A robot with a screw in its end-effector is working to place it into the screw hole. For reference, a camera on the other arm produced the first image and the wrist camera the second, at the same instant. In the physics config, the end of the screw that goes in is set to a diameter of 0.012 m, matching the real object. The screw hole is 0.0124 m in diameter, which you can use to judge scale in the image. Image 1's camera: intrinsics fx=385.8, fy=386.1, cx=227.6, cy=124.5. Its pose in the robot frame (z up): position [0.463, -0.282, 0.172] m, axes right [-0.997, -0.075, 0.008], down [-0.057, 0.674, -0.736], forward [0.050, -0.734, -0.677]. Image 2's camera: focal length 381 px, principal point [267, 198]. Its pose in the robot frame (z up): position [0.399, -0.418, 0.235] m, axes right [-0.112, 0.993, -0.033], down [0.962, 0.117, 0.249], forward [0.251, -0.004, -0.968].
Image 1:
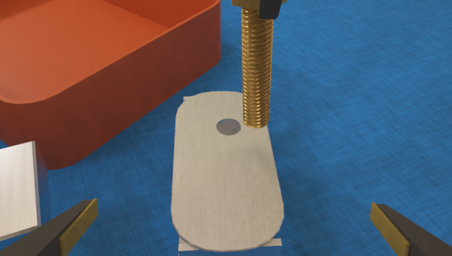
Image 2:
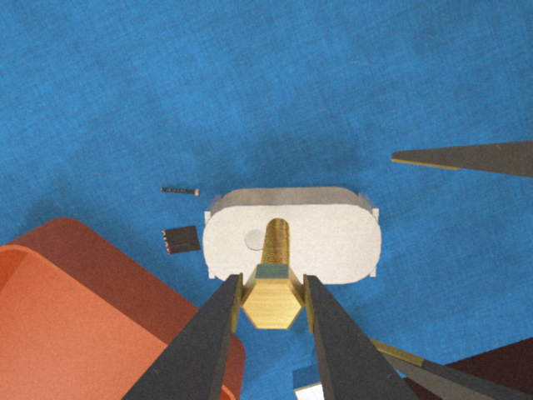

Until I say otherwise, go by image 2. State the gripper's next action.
Swing the screw's tail end 3° to the near side, pivoting on its leading end. Shift the screw 10.6 mm left and 12.8 mm to the far side. Then guide it straight in.
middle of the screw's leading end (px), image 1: [255, 120]
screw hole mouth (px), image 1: [228, 126]
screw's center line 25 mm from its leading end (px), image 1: [256, 74]
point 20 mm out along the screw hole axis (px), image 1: [229, 94]
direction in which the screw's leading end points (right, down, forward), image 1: [0.04, 0.75, 0.66]
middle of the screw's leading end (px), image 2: [278, 228]
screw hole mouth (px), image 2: [256, 240]
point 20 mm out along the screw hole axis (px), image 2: [253, 254]
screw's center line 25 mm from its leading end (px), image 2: [276, 249]
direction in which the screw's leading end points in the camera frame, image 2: [0.05, -0.29, 0.96]
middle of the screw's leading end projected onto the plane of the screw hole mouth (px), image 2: [278, 219]
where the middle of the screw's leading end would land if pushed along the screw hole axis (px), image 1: [254, 143]
